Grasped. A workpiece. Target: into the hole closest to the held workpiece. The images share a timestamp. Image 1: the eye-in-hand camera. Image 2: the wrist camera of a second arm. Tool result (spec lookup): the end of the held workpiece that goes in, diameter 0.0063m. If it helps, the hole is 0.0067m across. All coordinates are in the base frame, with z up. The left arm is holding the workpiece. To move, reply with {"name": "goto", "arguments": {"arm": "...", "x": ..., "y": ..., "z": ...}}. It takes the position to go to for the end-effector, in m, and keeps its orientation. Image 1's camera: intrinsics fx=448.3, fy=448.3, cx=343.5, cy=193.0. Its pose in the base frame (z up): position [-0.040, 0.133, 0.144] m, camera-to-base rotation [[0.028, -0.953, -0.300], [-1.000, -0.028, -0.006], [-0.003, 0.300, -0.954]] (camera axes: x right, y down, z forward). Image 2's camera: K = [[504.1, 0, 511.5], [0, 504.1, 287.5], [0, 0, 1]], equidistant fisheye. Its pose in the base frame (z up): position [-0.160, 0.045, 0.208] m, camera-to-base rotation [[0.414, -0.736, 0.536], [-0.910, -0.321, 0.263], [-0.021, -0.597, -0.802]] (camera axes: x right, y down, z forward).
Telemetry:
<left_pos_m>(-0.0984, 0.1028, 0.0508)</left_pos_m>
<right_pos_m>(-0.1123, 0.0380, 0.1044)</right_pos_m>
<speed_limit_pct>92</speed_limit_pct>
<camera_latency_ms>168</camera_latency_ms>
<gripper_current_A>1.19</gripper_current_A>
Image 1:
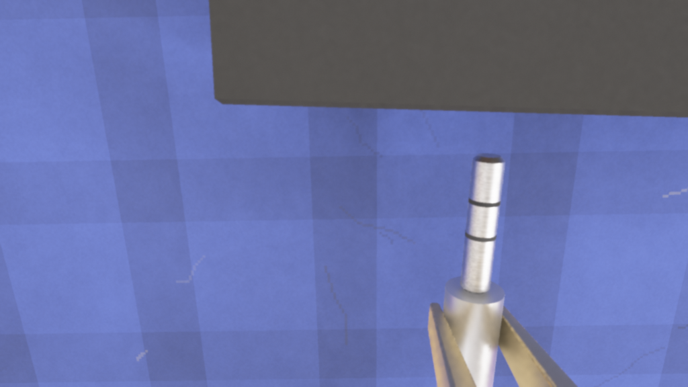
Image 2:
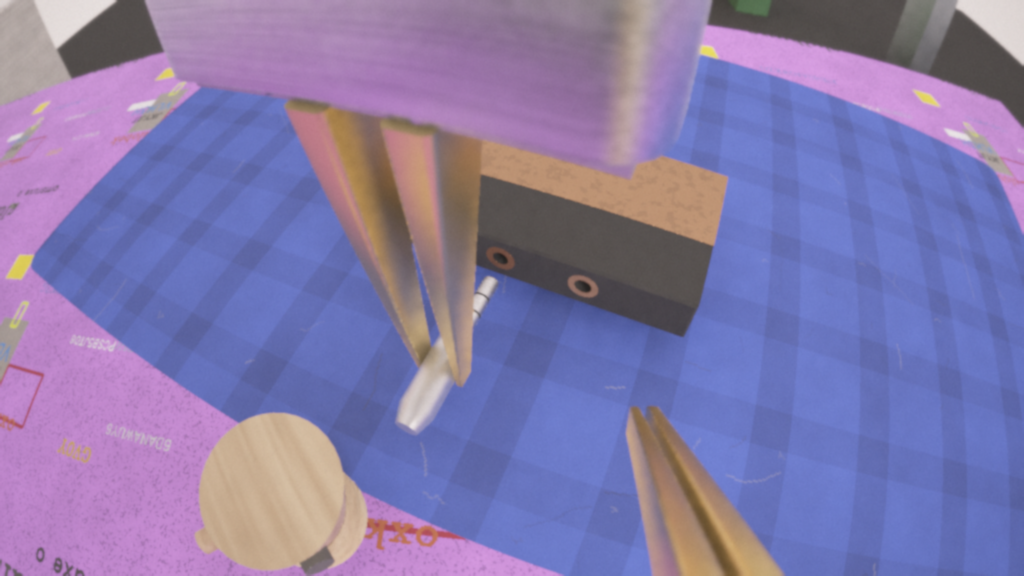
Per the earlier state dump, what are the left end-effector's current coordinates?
(-0.0984, 0.1028, 0.0508)

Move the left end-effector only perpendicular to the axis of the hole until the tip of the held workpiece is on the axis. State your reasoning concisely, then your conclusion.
Now at (-0.0984, 0.1028, 0.0508)
Move by (0.0000, 0.0011, 0.0016)
x: -0.0984 + 0.0000 = -0.0984
y: 0.1028 + 0.0011 = 0.1039
z: 0.0508 + 0.0016 = 0.0524
So: {"name": "goto", "arguments": {"arm": "left", "x": -0.0984, "y": 0.1039, "z": 0.0524}}
